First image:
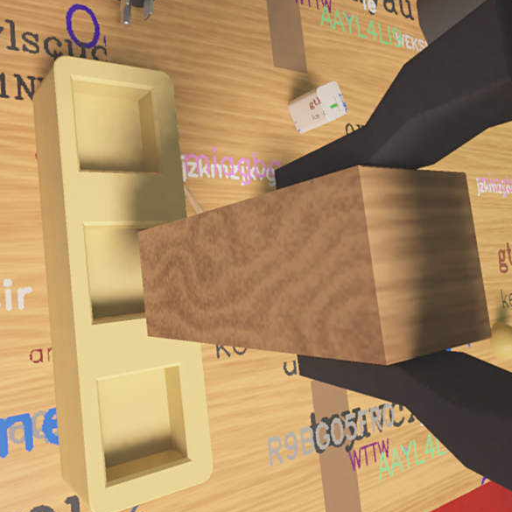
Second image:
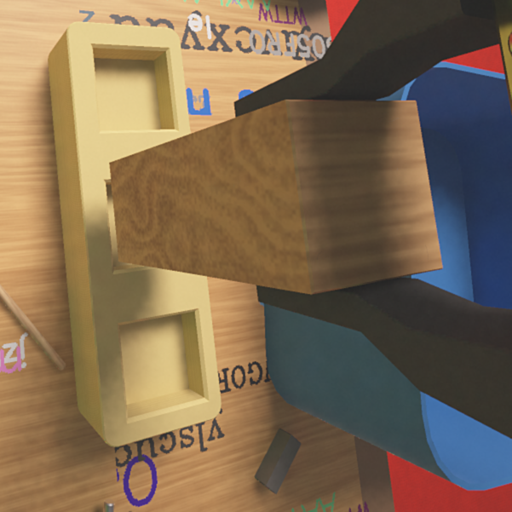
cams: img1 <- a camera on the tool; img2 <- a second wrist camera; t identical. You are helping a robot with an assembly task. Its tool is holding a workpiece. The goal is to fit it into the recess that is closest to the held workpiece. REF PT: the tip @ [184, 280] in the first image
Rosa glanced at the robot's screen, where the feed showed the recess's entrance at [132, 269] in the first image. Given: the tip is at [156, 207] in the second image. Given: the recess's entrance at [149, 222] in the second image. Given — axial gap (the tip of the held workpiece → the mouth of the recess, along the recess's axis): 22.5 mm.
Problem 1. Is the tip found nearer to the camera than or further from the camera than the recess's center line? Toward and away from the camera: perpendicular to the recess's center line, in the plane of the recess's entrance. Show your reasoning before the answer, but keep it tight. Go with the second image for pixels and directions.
The second image: tip at [156, 207], recess at [149, 222]
The first image: tip at [184, 280], recess at [132, 269]
Let g be the gap along the axis, d the offset away from the second image's camera, and s the offset downward in the second image
s ≈ -5.7 mm
In the second image it looks 2.8 mm out along the axis: 0.49 g + 0.87 d + 0.03 s = 2.8
In the first image it looks 18.4 mm out along the axis: 0.49 g - 0.87 d + 0.09 s = 18.4
Solving: g = 22.3 mm, d = -9.2 mm
Final answer: Nearer
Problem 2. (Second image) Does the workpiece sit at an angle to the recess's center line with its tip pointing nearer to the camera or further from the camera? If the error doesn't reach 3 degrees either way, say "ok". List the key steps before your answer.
Tip at [156, 207]
50 mm back along its center line: [250, 199]
If it were straight, that would be at [250, 199]
The difference has a component of 0.0 px nearer to the camera
At about 2.99 px/mm, that's 0.0 / 2.99 = 0.0 mm
Its back end leans asin(0.0 / 50) = 0° that way
Final answer: ok
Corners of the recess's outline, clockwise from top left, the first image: [86, 225], [166, 223], [175, 311], [94, 321]
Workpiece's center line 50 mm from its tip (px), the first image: [296, 270]
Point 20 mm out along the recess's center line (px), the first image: [158, 265]
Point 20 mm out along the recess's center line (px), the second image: [175, 221]
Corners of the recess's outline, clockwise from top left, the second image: [106, 182], [181, 177], [190, 260], [115, 270]
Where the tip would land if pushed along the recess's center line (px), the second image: [130, 210]
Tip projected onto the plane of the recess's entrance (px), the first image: [152, 282]
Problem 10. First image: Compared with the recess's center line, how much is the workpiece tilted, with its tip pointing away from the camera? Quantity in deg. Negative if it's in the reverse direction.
0
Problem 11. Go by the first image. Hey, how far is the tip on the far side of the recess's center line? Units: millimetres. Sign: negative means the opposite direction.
8.7
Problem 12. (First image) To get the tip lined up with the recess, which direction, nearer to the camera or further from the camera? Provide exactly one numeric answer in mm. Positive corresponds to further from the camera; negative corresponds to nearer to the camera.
-8.7
